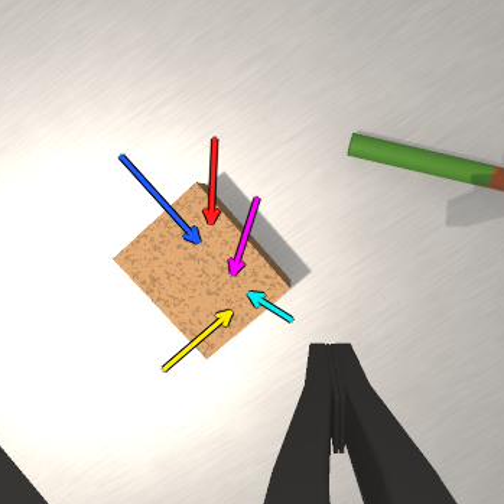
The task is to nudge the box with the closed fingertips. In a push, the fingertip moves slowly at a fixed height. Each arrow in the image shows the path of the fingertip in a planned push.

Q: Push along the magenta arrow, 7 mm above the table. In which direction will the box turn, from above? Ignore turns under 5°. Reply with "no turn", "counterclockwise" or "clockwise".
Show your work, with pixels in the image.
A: The push goes from (256, 198) to (233, 273).
In the image, it goes mostly down.
The center of mass is at (206, 270).
The push's line passes right of the center of mass.
Pushing down, right of the center of mass, turns it clockwise.
Answer: clockwise
